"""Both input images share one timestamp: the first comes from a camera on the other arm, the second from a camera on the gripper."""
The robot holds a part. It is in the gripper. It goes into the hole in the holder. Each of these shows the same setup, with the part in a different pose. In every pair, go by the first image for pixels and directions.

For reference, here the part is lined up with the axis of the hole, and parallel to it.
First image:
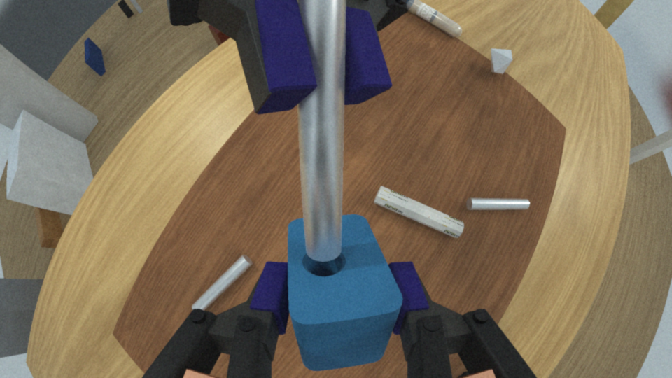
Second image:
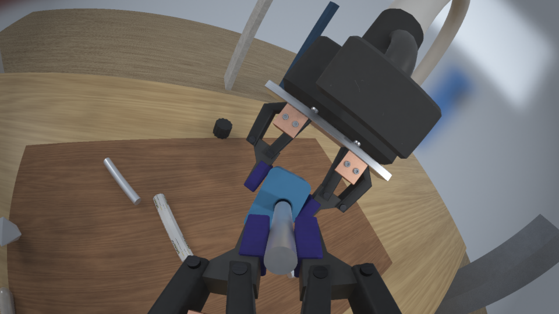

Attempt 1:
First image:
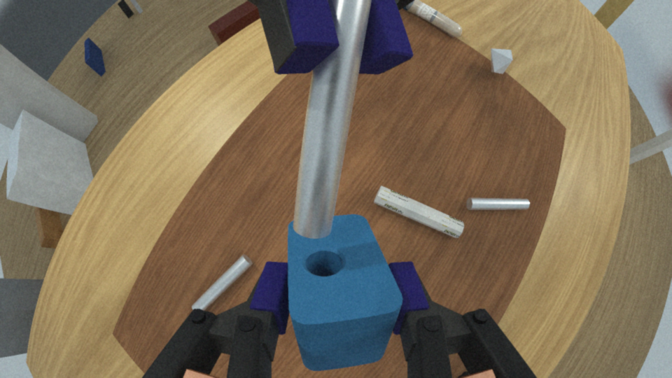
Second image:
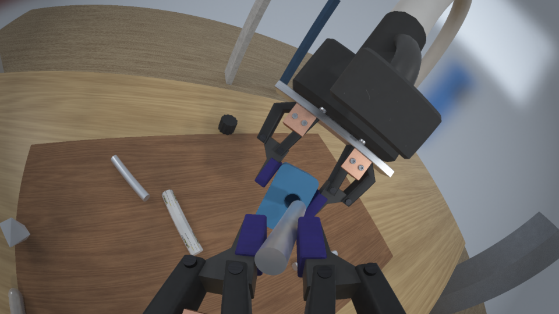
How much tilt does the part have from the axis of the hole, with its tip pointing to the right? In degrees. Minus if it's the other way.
-9
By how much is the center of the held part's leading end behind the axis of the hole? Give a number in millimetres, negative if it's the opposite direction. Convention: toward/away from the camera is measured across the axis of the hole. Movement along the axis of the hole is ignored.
-1
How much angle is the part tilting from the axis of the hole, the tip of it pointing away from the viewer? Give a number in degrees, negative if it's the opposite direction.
-5
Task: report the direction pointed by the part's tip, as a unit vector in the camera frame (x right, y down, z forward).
[-0.16, 0.93, 0.34]

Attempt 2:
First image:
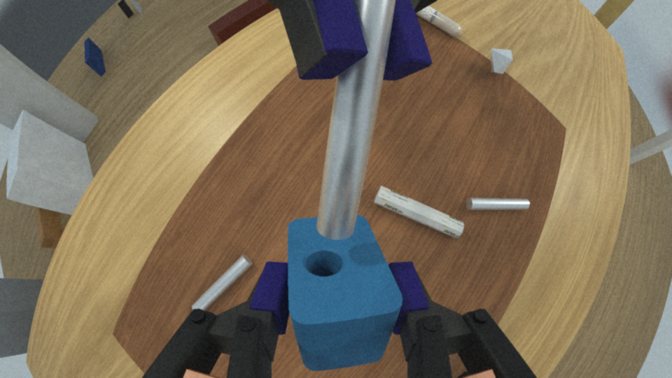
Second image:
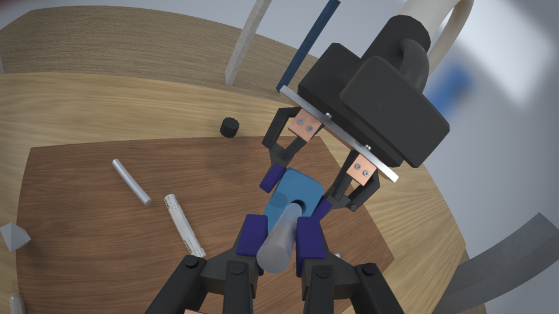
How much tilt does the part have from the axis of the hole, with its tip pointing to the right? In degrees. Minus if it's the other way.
-8
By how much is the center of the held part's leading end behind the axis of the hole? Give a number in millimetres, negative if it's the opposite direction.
+1
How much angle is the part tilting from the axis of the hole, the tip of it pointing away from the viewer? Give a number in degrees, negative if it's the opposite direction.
-2
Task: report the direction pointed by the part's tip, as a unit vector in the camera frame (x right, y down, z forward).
[-0.15, 0.91, 0.40]

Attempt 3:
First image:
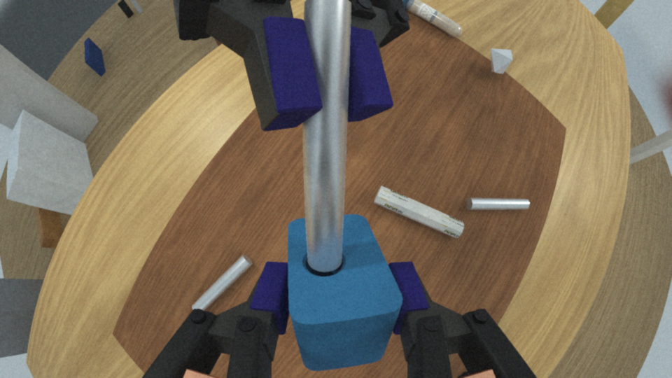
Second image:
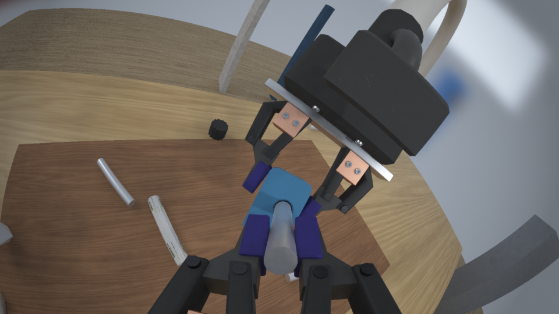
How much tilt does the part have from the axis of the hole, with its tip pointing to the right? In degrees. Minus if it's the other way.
-1
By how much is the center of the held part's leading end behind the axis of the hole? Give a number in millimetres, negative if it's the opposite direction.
0
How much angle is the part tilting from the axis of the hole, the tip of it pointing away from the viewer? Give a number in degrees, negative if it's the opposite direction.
-2
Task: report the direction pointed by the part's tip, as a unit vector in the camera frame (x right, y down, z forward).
[-0.03, 0.91, 0.42]
